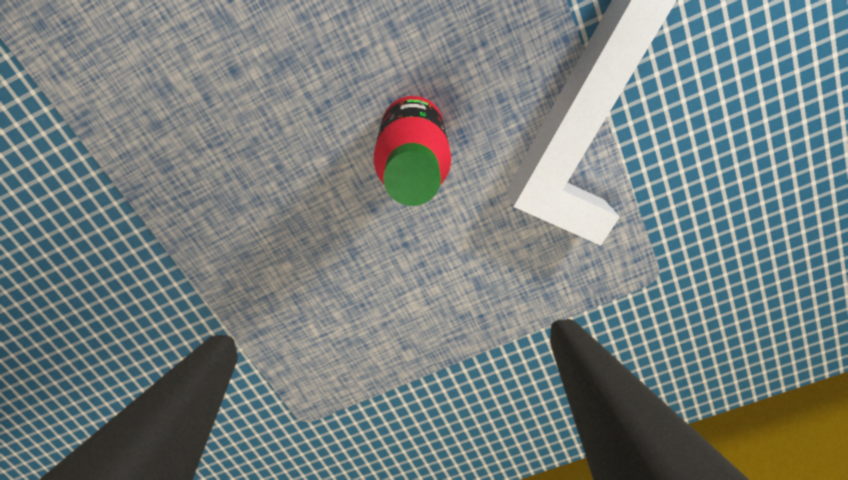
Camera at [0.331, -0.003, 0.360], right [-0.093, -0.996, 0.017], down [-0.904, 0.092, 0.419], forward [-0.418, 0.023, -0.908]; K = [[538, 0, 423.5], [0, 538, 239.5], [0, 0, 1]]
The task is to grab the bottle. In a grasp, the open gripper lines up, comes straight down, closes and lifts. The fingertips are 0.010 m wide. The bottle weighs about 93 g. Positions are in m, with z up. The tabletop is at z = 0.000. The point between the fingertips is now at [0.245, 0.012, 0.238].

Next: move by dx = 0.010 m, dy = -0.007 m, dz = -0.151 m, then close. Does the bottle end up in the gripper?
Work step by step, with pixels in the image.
Open fingertips: [332, 156] and [497, 149]
Their height above the table: 0.087 m
Way in: clear.
The fingers overlap it by 0.023 m from their tips.
Width at the pads: 0.030 m
Once gripped, the pads press on it about 30° from head-on.
Weight: about 93 g
Center of mass: [412, 146], 0.007 m horizontally from the middle of where it's gripped
The pads can hold that.
Answer: Yes.

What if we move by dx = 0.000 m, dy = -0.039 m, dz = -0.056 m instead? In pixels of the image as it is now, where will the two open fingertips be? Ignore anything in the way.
[386, 246] and [621, 235]

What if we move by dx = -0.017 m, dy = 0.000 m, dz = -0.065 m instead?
[295, 285] and [512, 275]

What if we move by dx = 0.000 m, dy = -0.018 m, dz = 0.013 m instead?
[291, 371] and [633, 356]
